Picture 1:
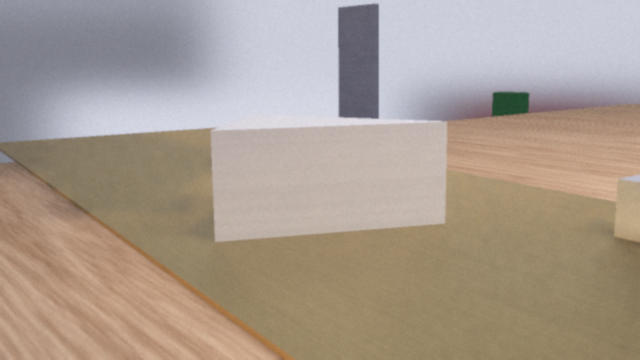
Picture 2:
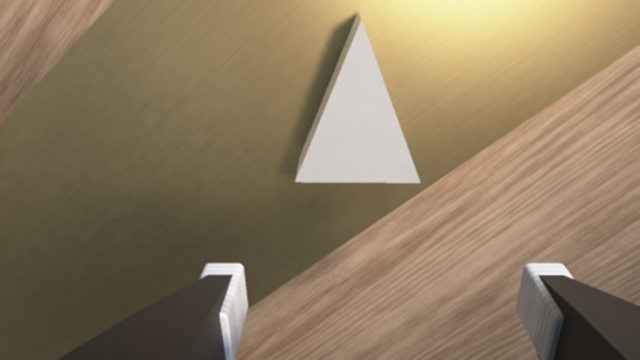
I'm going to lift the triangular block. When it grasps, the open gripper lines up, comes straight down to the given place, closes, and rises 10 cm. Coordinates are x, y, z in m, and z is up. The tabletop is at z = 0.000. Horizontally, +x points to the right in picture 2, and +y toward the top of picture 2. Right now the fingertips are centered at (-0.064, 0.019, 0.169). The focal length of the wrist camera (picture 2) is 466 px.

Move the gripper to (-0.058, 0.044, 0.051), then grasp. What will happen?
The fingers miss it, and close on air.

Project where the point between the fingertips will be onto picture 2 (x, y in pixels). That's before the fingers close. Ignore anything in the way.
(377, 84)
